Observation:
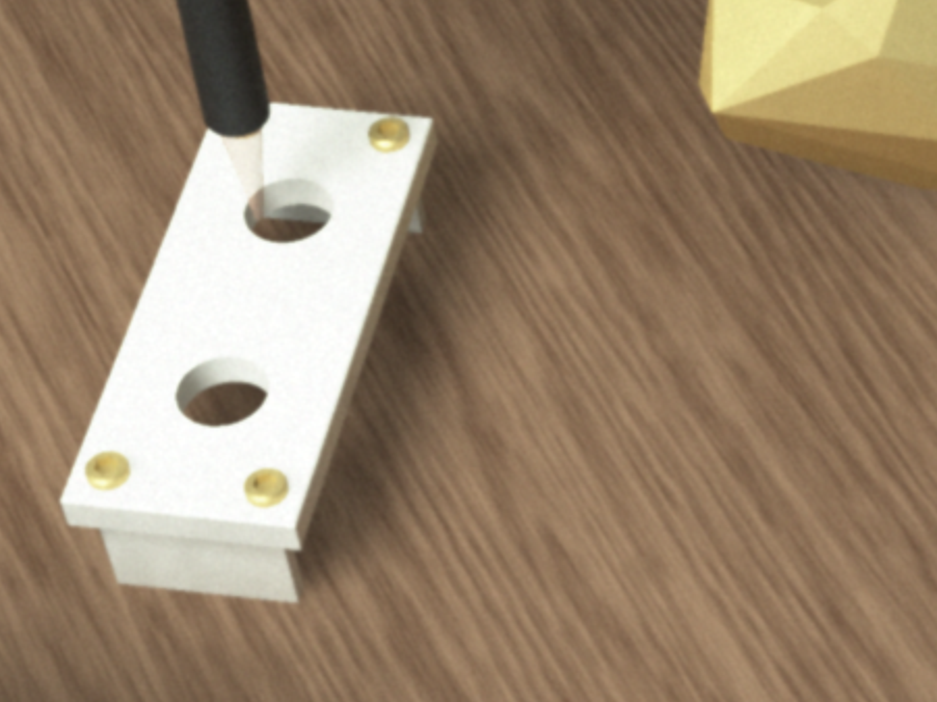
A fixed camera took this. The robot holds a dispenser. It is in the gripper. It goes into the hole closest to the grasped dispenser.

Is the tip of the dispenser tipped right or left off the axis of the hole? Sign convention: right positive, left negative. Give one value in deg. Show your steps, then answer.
Tip at (259, 216)
30 mm back along its center line: (229, 77)
If it were straight, that would be at (224, 74)
The difference has a component of 3.4 px right
At about 6.94 px/mm, that's 3.4 / 6.94 = 0.5 mm
Its back end leans asin(0.5 / 30) = 1° that way, so its tip points left
Answer: -1
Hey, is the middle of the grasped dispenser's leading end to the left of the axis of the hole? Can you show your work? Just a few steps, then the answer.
Tip at (259, 216), hole at (288, 210)
Gap along the axis ≈ 0.2 mm
Pushed straight in, it lands at (259, 217)
Its miss has a component of 29.6 px left
Scale that way ≈ 6.62 px/mm
Offset = 29.6 / 6.62 = 4.5 mm
Answer: Yes
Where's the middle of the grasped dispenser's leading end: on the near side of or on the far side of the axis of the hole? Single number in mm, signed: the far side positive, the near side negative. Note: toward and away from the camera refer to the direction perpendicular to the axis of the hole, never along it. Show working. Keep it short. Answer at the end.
Tip at (259, 216), hole at (288, 210)
Gap along the axis ≈ 0.2 mm
Pushed straight in, it lands at (259, 217)
Its miss has a component of 0.2 px to the near side
Scale that way ≈ 4.65 px/mm
Offset = 0.2 / 4.65 = 0.0 mm
Answer: 0.0
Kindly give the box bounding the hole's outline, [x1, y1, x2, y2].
[243, 178, 333, 243]
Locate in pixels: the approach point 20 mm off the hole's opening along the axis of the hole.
(266, 117)
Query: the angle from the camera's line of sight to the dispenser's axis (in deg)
43
